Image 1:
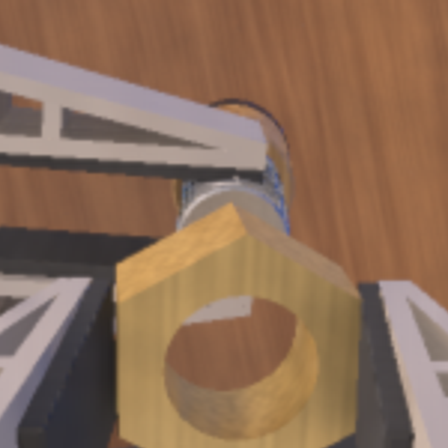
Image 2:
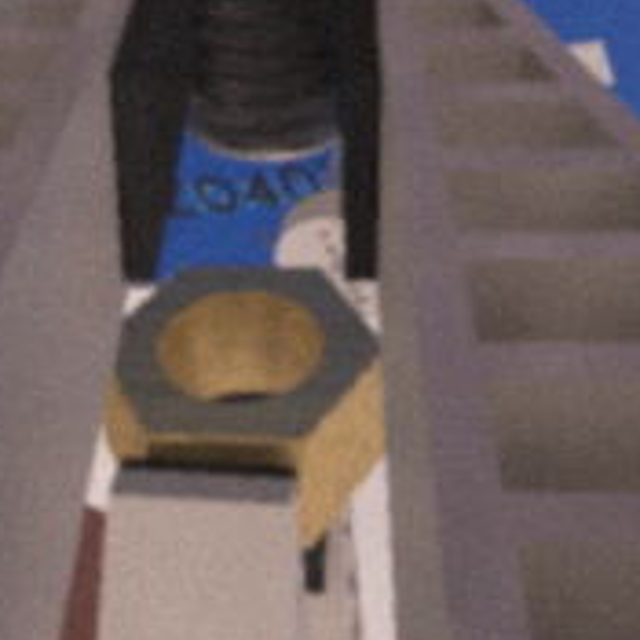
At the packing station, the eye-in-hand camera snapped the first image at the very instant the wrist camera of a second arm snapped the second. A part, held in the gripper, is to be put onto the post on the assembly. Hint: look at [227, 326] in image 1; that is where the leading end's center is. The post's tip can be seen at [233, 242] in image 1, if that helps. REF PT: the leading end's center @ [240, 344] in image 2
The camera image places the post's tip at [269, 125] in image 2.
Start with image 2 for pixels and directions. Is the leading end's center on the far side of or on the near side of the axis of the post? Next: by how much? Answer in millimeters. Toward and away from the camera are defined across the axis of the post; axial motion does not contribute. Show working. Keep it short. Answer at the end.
Image 2: leading end at [240, 344], post at [269, 125]
Image 1: leading end at [227, 326], post at [233, 242]
Let g be the gap along the axis, d the offset away from image 2's camera, and s the offset to the right in image 2
s ≈ -3.1 mm
In image 2 it looks 21.6 mm out along the axis: 0.9 g - 0.43 d - 0.01 s = 21.6
In image 1 it looks -0.8 mm across the axis (right is positive): 0.99 d + 0.15 s = -0.8
Solving: g = 23.8 mm, d = -0.3 mm
Answer: 0.3 mm to the near side
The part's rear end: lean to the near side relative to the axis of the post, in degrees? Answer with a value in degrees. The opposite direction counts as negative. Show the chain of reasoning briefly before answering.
Leading end at [240, 344]
10 mm back along its center line: [245, 420]
If it were straight, that would be at [242, 427]
The difference has a component of 6.9 px to the far side
At about 6.22 px/mm, that's 6.9 / 6.22 = 1.1 mm
Its rear end leans asin(1.1 / 10) = 6° that way, so its leading end points to the near side
Answer: -6
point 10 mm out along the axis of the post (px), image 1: [233, 265]
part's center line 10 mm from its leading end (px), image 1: [237, 357]
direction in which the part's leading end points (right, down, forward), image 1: [-0.14, -0.37, 0.92]
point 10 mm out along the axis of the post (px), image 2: [270, 219]
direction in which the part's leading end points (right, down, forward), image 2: [-0.02, -0.89, -0.45]
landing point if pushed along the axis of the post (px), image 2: [235, 127]
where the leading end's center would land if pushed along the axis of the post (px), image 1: [227, 264]
